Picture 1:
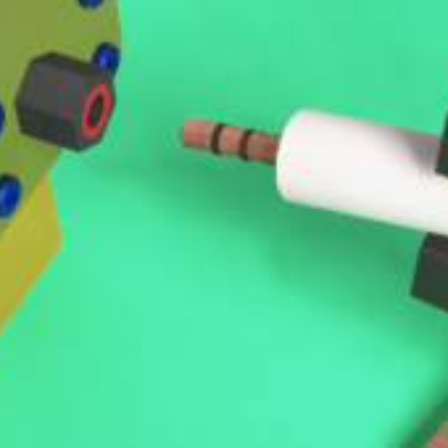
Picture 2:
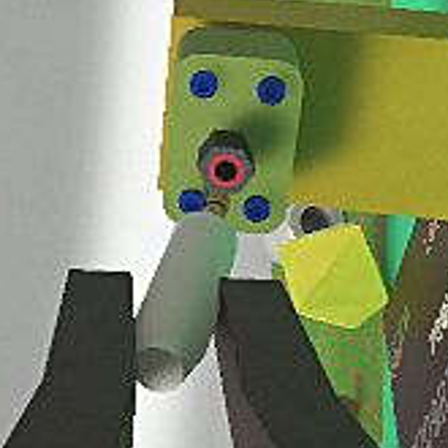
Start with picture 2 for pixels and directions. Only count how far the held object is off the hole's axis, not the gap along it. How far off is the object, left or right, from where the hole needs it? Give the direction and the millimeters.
1.0 mm left

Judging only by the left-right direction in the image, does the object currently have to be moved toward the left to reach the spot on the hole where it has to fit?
No

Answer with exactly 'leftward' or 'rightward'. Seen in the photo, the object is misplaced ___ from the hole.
leftward

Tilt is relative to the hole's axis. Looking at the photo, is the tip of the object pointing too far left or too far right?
It's pointing too far right.
